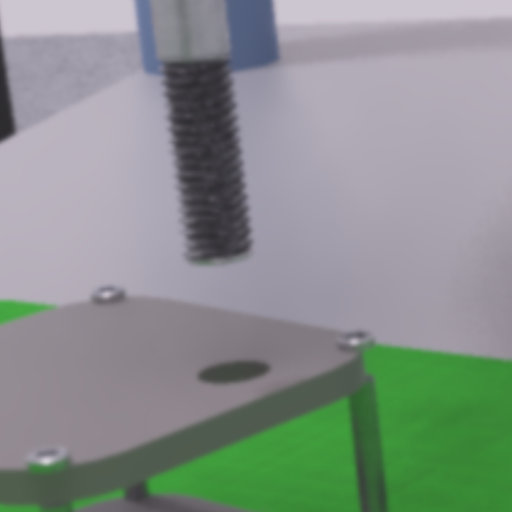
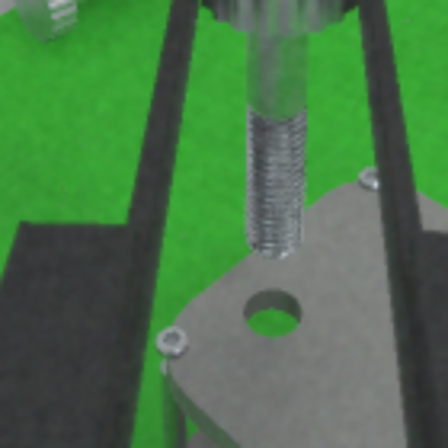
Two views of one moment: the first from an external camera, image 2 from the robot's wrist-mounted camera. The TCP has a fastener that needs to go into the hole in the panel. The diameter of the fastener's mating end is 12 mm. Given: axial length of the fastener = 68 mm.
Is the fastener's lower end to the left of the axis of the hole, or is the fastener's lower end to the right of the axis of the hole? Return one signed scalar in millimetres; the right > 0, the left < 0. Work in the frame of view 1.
0

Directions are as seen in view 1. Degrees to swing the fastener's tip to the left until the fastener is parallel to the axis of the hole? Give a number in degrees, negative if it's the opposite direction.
0

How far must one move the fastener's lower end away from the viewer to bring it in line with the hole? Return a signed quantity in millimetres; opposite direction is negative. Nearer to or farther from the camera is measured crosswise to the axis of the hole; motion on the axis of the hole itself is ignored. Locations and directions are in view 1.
0
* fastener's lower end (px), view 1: (219, 256)
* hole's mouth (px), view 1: (233, 372)
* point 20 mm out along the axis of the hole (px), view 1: (219, 258)
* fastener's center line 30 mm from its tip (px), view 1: (197, 78)
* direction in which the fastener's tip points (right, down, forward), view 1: [0.05, 0.95, 0.30]
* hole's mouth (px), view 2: (272, 312)
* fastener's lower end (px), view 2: (274, 238)
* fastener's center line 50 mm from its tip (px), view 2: (278, 28)
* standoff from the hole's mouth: 20 mm
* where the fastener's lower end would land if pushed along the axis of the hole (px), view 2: (272, 312)
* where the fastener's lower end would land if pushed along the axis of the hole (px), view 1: (233, 372)
